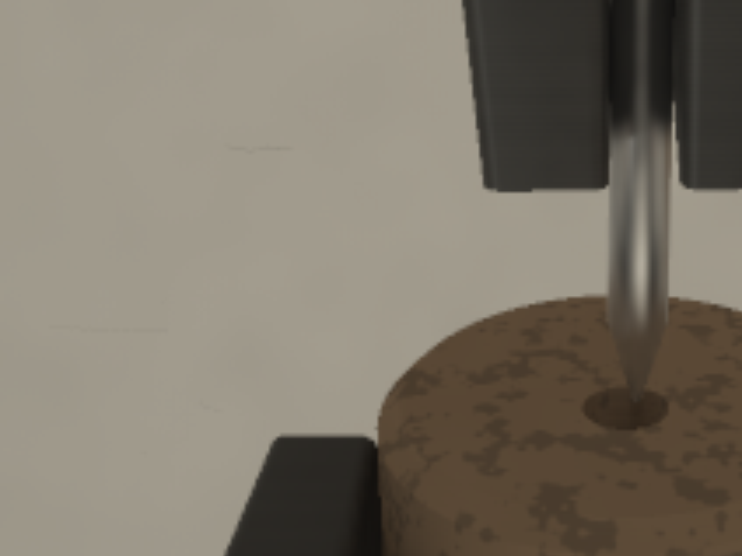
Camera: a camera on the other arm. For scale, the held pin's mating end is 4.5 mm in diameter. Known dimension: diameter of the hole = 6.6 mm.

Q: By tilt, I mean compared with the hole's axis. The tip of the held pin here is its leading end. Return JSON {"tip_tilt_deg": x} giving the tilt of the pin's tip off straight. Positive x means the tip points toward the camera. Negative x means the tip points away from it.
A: {"tip_tilt_deg": -2}

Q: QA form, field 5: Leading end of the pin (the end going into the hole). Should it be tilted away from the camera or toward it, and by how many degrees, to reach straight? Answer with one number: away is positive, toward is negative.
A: -2°

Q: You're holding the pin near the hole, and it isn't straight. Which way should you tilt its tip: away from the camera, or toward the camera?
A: toward

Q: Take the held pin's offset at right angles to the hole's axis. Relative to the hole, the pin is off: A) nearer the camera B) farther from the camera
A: A

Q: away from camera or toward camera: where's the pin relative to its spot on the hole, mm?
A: toward camera, 1.2 mm

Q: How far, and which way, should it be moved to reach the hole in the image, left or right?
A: 0.8 mm left

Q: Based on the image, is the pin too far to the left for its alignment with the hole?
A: No
